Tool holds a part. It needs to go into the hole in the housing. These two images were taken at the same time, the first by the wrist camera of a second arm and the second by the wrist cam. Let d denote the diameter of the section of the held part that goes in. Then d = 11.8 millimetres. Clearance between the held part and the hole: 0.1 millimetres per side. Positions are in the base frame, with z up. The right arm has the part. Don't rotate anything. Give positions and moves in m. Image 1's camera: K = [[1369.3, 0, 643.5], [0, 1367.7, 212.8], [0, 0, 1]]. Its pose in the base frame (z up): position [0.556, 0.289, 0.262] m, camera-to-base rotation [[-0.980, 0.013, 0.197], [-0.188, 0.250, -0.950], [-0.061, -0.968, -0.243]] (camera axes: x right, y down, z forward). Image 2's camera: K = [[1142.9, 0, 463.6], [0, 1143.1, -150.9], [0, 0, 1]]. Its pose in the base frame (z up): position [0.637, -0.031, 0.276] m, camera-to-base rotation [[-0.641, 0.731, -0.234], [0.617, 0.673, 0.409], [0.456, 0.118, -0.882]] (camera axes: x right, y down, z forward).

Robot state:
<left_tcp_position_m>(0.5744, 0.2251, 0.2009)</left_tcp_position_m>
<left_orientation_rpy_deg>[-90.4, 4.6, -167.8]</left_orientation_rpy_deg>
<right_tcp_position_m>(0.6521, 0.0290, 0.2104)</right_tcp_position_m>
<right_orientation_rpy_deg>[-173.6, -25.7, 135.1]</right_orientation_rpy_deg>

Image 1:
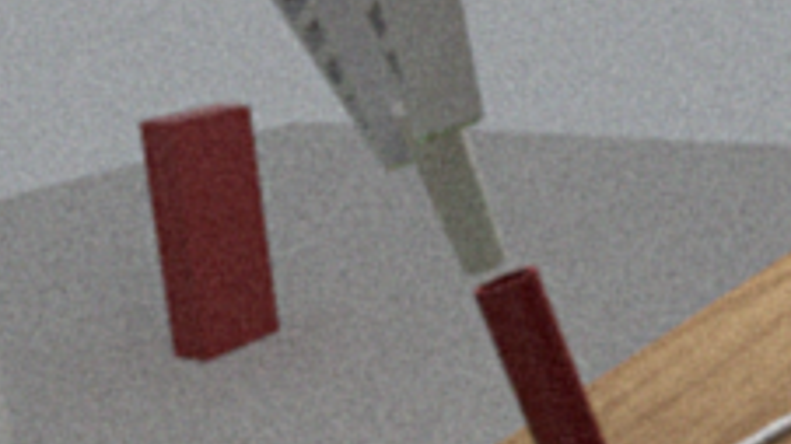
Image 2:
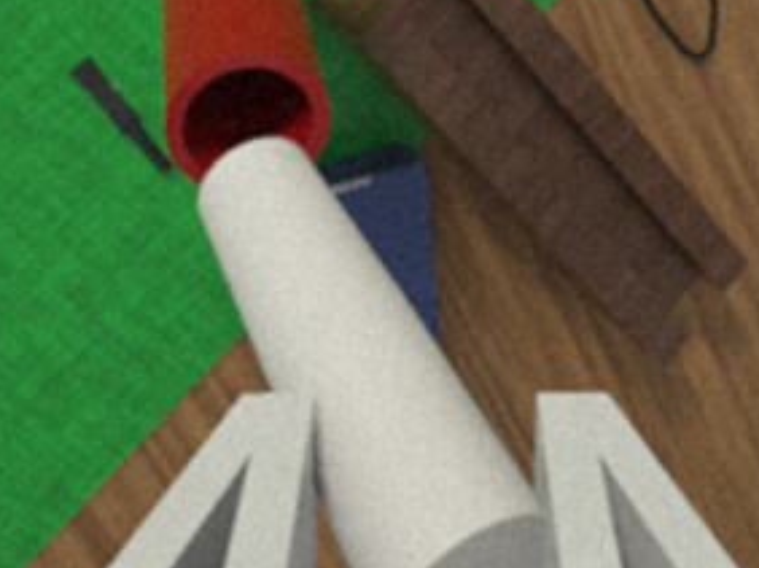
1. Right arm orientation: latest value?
[-173.6, -25.7, 135.1]

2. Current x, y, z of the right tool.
(0.6521, 0.0290, 0.2104)

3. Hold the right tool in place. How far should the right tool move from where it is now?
(0.0000, 0.0000, 0.0000)
